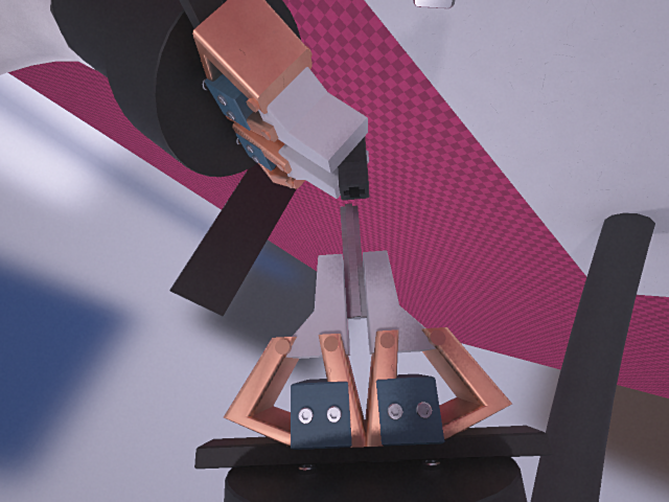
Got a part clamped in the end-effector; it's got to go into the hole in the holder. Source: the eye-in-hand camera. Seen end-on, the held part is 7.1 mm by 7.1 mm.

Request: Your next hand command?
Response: Twist the part 2 degrees anticlockwise, as seen from its tail end. Shift the part 2.5 mm to the right and 6.6 mm toward the viewer. Then guide it straight in.
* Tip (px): [348, 207]
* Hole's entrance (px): [354, 192]
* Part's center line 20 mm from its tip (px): [352, 253]
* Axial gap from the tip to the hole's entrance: 2.7 mm
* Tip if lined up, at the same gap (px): [354, 198]
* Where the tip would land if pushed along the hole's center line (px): [348, 201]
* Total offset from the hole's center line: 7.1 mm
